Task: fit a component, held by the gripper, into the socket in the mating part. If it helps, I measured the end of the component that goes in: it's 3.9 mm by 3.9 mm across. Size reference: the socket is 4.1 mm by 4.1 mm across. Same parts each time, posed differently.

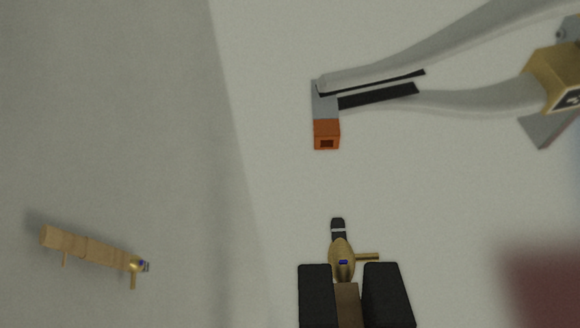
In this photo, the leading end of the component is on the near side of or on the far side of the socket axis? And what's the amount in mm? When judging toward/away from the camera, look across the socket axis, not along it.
0.7 mm to the near side
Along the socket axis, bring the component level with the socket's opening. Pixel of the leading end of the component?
(329, 142)
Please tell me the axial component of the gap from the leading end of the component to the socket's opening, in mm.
25.7

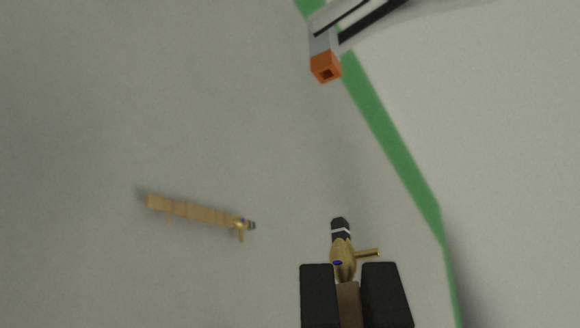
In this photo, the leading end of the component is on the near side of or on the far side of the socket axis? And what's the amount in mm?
0.1 mm to the far side
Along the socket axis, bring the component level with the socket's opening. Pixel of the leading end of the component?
(326, 74)
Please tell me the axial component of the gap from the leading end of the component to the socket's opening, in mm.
53.6

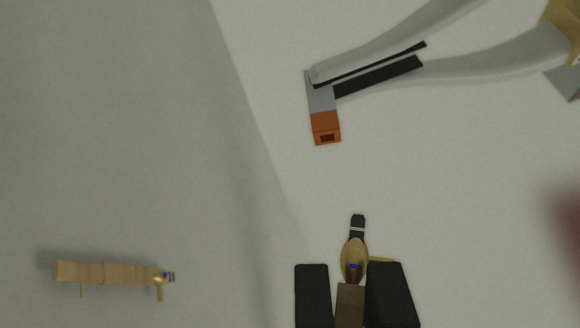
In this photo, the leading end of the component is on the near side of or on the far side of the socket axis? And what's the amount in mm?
0.0 mm
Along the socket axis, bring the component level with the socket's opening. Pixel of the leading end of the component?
(343, 135)
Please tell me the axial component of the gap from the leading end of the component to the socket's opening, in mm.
24.8

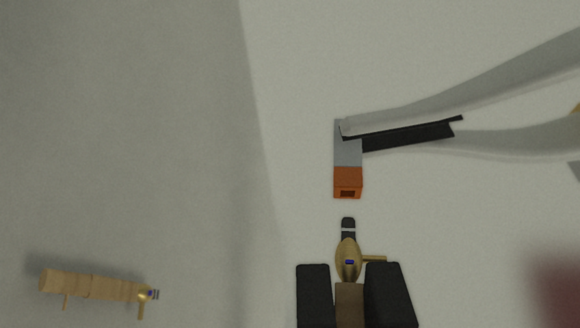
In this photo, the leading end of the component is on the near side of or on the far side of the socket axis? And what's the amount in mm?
0.0 mm
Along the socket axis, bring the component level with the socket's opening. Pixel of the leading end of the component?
(347, 193)
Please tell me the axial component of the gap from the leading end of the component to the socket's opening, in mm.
7.6

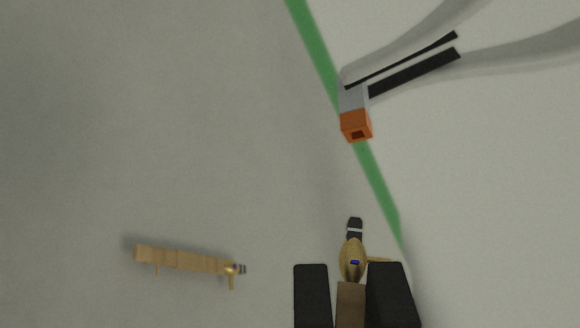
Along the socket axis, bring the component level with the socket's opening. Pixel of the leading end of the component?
(348, 135)
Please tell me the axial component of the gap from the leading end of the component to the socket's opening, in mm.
27.7

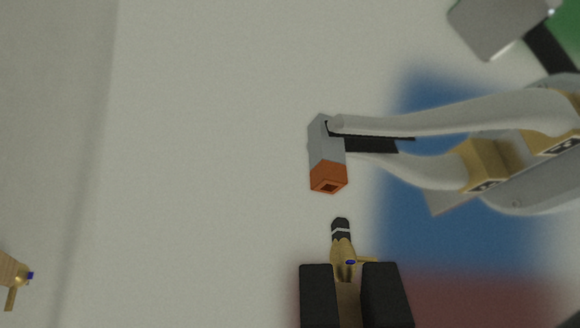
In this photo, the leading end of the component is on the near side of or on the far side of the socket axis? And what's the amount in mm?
0.7 mm to the near side
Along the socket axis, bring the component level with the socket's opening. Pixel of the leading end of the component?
(336, 186)
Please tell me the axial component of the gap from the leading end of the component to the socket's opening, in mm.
10.1

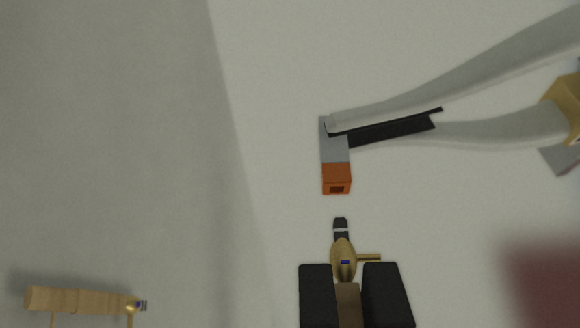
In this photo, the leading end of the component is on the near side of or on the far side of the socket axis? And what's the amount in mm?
0.0 mm
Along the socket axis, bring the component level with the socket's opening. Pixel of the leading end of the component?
(336, 189)
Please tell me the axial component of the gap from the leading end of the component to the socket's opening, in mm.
9.0

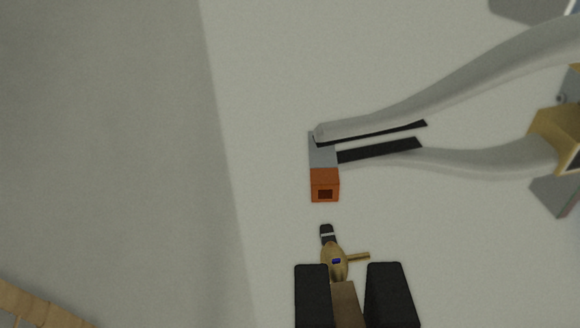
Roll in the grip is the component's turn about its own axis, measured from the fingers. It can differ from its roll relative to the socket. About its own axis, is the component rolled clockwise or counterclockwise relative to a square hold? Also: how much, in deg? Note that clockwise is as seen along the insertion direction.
0 degrees
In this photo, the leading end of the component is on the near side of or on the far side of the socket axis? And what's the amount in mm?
6.4 mm to the far side
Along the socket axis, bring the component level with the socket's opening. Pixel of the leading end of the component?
(323, 208)
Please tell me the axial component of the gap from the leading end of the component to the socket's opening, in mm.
6.4
